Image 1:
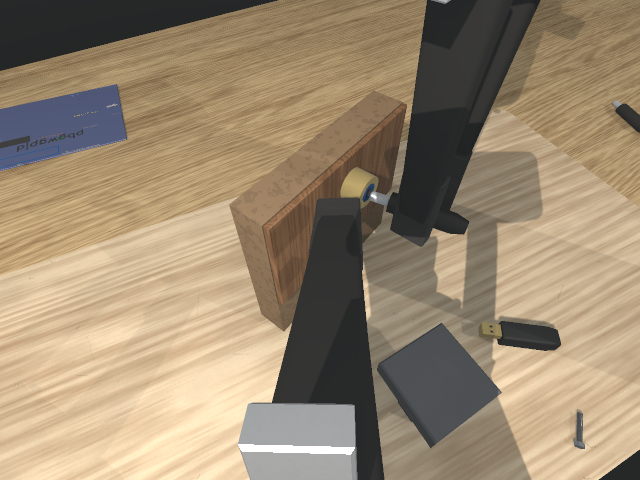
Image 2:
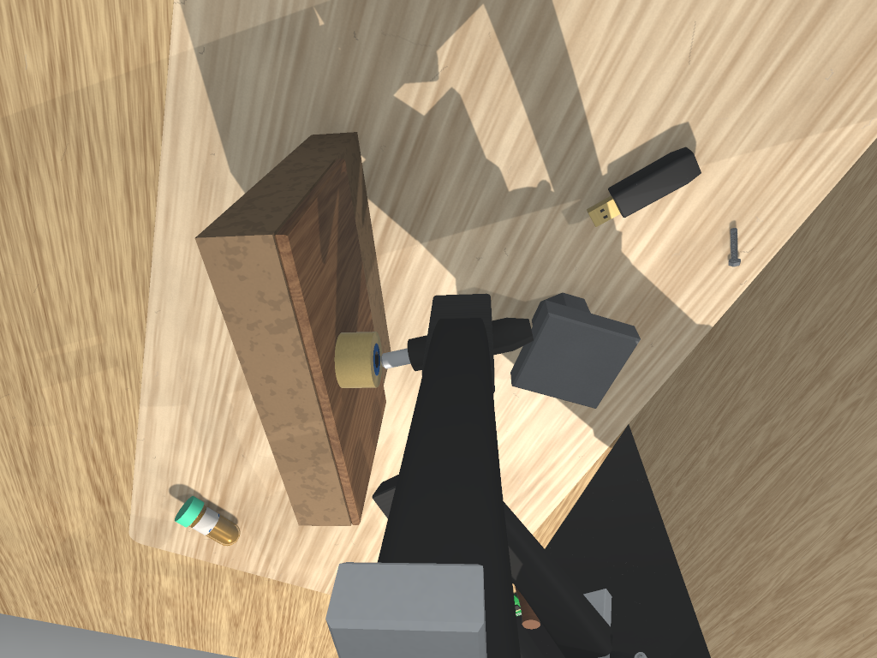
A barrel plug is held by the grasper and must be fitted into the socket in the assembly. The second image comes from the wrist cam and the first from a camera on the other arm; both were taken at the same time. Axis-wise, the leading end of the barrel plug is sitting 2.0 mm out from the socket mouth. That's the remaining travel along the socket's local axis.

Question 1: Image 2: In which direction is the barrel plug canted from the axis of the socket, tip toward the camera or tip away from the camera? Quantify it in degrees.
away, 7 degrees
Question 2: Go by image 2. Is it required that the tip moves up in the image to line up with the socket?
yes
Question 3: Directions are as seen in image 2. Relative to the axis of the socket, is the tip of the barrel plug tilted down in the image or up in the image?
down
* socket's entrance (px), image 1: (368,192)
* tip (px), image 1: (370,195)
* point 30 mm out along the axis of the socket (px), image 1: (417,218)
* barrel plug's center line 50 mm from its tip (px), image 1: (462,226)
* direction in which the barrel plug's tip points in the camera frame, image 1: [-0.90, -0.34, 0.27]
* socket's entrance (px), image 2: (376,359)
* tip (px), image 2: (382,361)
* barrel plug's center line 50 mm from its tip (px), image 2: (525,330)
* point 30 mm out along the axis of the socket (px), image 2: (463,357)
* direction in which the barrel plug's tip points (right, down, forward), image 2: [-0.96, 0.21, 0.20]
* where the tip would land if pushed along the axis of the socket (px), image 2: (377,361)
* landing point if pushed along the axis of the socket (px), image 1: (367,193)
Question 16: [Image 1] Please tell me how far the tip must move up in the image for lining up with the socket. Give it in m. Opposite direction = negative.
0.0008
